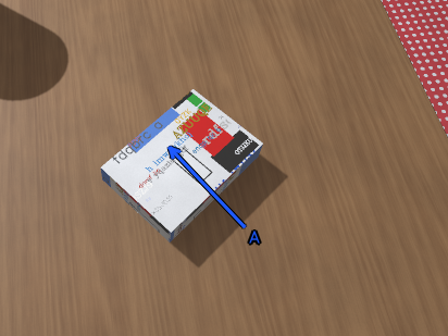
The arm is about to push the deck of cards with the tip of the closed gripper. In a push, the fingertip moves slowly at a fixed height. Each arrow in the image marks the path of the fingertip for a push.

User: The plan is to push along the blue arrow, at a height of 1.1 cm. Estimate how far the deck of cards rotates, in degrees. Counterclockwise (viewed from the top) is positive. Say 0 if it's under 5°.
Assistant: 0
